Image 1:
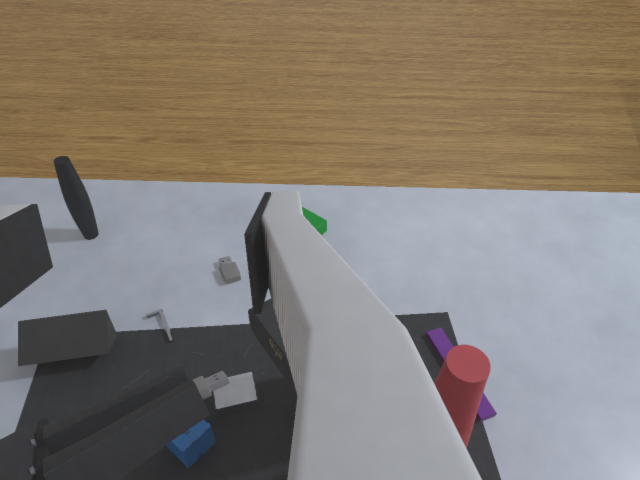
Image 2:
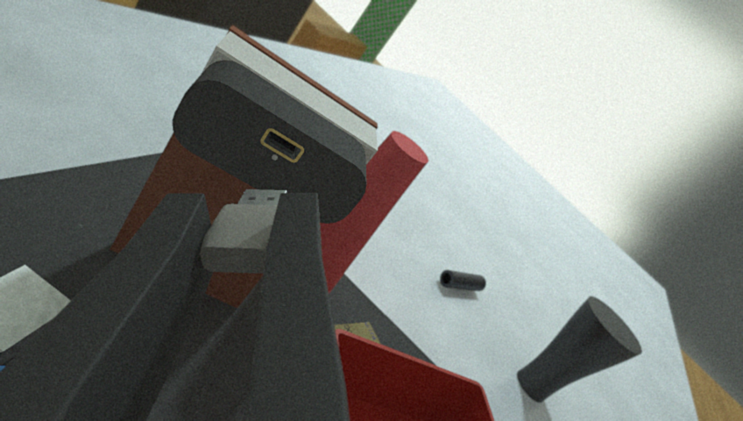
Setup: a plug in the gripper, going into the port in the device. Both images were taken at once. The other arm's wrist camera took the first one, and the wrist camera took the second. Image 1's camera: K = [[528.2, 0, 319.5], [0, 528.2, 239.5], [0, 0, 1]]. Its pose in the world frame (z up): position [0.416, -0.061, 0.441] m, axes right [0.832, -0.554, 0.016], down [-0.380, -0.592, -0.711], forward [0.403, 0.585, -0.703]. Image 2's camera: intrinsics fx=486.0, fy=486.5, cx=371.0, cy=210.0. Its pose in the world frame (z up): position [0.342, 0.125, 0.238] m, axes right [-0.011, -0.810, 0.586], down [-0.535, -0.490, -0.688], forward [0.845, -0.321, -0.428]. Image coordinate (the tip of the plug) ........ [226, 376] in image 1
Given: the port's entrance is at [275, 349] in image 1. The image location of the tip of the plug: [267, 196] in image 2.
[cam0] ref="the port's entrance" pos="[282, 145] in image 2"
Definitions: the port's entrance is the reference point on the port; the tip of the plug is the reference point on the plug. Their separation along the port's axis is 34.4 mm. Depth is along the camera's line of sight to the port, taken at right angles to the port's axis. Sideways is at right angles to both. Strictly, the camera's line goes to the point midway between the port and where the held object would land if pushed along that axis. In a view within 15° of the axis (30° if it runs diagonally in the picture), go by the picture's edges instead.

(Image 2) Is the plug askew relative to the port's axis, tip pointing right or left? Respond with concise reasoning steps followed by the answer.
Tip at [267, 196]
30 mm back along its center line: [237, 254]
If it were straight, that would be at [247, 260]
The difference has a component of 11.4 px left
At about 4.26 px/mm, that's 11.4 / 4.26 = 2.7 mm
Its tail end leans asin(2.7 / 30) = 5° that way, so its tip points right
Answer: Right

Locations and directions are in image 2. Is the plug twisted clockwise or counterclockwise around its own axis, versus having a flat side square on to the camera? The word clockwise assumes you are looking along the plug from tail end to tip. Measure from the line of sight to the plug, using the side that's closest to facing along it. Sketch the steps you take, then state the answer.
Across its tip, its midline runs from [246, 195] to [287, 196]
Square to the camera, that would run from [248, 187] to [285, 205]
So it's rolled about 29° counterclockwise
Answer: Counterclockwise

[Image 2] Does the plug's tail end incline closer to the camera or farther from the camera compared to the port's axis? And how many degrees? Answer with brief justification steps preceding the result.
Tip at [267, 196]
30 mm back along its center line: [237, 254]
If it were straight, that would be at [247, 260]
The difference has a component of 2.6 px closer to the camera
At about 3.22 px/mm, that's 2.6 / 3.22 = 0.8 mm
Its tail end leans asin(0.8 / 30) = 2° that way, so its tip points farther from the camera
Answer: 2° closer

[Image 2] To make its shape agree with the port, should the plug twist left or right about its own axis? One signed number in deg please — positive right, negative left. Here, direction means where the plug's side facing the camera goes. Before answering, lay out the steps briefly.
Across its tip, its midline runs from [246, 195] to [287, 196]
Matched to the port, that would run from [249, 185] to [284, 207]
So it's rolled about 36° left
Answer: 36
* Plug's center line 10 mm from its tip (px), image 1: [210, 384]
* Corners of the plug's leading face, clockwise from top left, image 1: [222, 370], [227, 376], [229, 383], [224, 376]
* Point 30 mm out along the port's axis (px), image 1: [232, 373]
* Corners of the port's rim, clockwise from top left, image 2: [270, 130], [301, 149], [294, 160], [262, 141]
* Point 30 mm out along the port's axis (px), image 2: [269, 188]
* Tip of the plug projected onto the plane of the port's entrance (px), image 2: [282, 145]
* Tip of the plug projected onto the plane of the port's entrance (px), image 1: [275, 349]
